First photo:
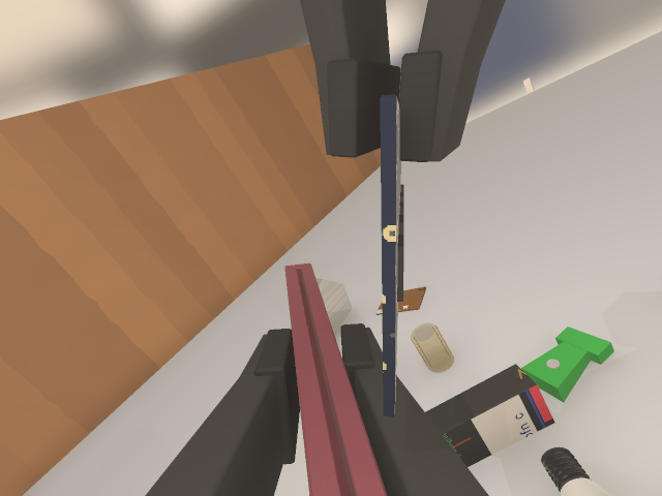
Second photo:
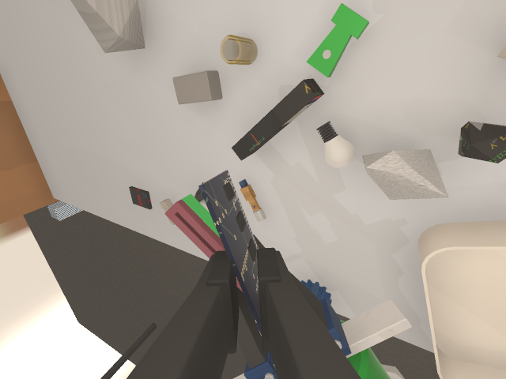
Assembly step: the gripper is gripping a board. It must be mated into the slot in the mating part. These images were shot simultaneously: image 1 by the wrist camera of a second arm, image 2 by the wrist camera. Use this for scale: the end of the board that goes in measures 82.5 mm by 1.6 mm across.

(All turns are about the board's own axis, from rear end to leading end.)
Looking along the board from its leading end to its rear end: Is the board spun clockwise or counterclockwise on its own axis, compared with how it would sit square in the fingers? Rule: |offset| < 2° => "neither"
clockwise
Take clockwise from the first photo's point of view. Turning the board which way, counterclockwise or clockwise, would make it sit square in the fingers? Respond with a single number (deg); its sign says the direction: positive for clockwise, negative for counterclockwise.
+17
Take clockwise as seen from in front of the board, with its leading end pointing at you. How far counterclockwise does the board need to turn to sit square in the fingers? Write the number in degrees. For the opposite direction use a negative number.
+17
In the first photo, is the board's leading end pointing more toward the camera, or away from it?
away
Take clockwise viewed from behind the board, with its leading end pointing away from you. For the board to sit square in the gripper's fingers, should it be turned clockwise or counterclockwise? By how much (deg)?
clockwise, 17°
